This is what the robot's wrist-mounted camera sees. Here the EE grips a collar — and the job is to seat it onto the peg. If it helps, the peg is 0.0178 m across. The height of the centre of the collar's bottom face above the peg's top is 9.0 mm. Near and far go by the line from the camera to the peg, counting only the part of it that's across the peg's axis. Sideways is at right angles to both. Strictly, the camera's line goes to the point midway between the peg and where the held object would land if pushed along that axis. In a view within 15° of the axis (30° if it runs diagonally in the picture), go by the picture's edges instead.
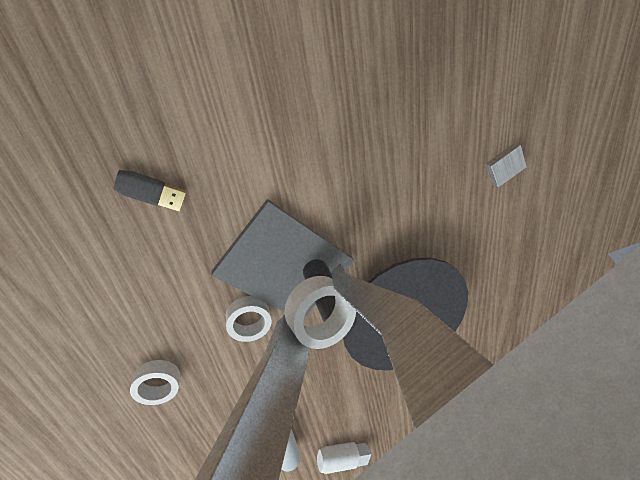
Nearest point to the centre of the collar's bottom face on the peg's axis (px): [348, 336]
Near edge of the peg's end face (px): [338, 317]
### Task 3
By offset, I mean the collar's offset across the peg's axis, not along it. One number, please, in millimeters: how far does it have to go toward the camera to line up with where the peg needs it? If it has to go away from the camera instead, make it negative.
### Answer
-28.7 mm
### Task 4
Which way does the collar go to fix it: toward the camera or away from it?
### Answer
Away from the camera, 28.7 mm.
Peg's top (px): [342, 325]
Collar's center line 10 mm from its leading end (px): [324, 315]
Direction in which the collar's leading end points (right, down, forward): [-0.42, -0.27, 0.87]
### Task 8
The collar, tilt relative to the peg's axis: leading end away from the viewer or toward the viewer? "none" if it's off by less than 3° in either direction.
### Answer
Away
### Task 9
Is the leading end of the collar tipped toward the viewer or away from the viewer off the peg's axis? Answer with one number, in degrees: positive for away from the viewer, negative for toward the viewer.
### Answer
5.0
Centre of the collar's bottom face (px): [315, 305]
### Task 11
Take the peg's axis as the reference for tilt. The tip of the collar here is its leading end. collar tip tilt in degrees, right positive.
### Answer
-11.7
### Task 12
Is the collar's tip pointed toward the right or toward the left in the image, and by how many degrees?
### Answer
Toward the left, 11.7°
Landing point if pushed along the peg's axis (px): [310, 295]
